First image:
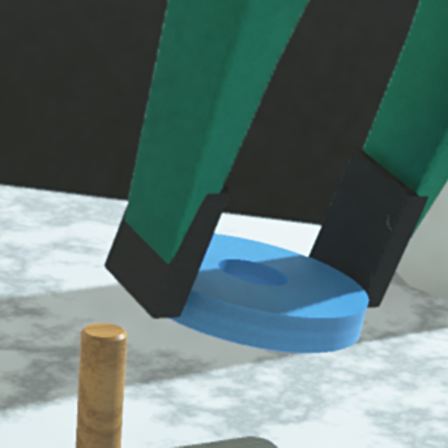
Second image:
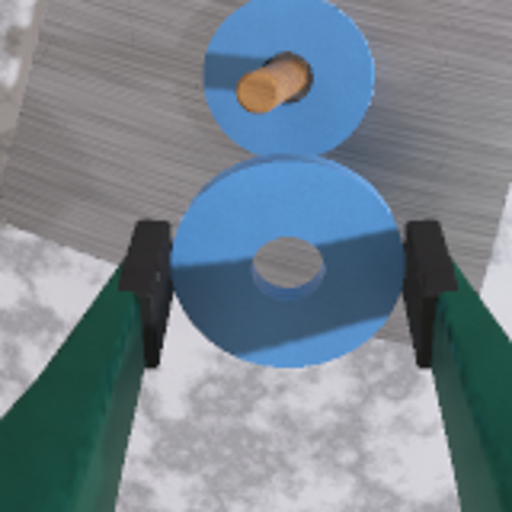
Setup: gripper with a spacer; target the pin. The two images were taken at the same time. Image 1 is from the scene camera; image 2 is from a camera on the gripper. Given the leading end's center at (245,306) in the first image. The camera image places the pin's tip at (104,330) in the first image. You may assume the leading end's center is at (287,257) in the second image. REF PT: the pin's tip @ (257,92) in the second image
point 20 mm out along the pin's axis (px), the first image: (108,241)
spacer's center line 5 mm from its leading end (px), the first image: (250,283)
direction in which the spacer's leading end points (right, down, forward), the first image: [-0.23, 0.96, 0.19]
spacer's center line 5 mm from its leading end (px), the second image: (287,265)
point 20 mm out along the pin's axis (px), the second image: (240,101)
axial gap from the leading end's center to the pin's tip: 14.7 mm
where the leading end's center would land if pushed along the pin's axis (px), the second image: (297,240)
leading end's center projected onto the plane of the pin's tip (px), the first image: (240,374)
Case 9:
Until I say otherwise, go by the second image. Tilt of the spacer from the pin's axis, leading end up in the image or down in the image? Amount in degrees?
up, 5 degrees
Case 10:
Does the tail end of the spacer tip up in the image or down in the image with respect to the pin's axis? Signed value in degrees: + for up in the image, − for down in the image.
-5
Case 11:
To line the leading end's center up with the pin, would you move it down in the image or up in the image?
up
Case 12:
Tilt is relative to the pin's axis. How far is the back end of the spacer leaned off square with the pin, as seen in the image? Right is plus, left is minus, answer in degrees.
8°
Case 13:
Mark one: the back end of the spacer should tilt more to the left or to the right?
left
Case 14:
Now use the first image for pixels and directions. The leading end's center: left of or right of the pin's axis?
right
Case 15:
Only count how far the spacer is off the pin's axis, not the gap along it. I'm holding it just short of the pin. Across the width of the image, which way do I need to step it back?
To the left.
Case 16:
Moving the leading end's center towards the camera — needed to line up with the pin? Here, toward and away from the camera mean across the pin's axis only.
no
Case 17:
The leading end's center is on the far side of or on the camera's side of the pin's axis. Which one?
camera's side
